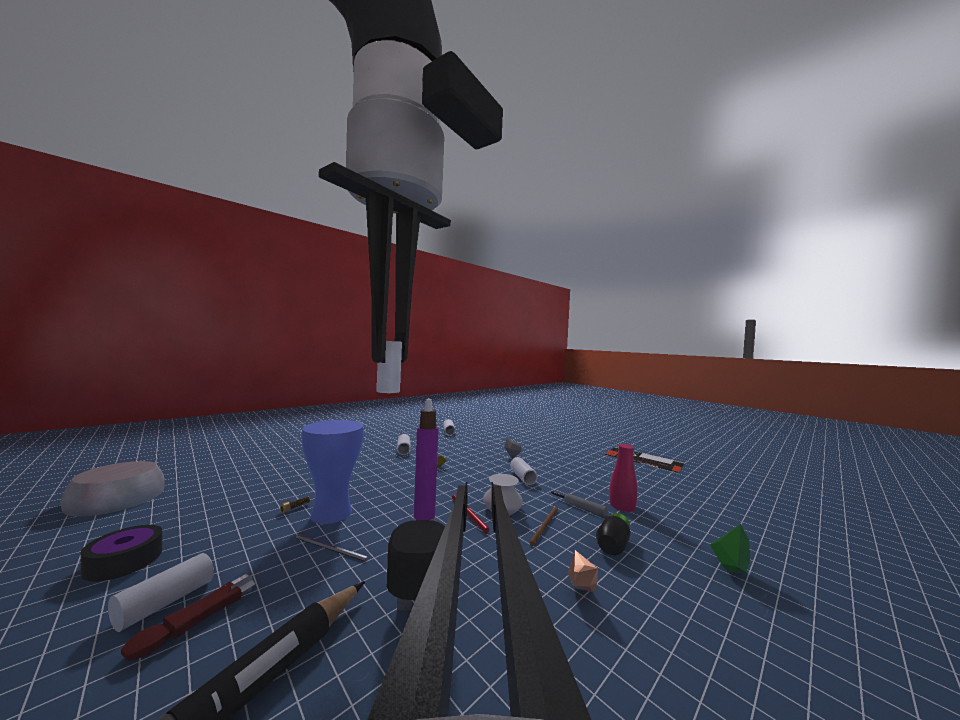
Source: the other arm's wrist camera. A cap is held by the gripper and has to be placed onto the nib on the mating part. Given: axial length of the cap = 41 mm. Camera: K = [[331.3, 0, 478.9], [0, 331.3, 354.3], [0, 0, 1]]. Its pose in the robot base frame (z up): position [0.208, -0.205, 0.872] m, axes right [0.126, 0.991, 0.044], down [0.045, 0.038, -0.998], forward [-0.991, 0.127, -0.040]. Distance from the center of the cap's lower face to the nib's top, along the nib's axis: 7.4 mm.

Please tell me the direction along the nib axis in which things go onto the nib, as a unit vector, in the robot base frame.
[0.00, 0.00, -1.00]
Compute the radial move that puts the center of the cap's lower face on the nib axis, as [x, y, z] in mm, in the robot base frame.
[-11.4, 32.4, 0.0]
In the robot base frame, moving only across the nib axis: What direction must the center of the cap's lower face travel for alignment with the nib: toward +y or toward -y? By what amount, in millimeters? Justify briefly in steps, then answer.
Move to the right ≈ 33.2 mm, along [-0.08, 1.00, 0.00]
Move further from the camera ≈ 8.9 mm, along [-1.00, -0.08, 0.00]
y: 33.2 × 1.0 + 8.9 × -0.08 = 32.5 mm
So: +y, 32.5 mm
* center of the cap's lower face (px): (388, 391)
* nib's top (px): (428, 399)
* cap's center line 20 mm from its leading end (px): (389, 366)
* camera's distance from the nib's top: 28.8 cm
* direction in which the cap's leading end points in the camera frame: [-0.05, 1.00, 0.02]
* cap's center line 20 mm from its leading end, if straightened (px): (389, 366)
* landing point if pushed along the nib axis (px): (387, 400)
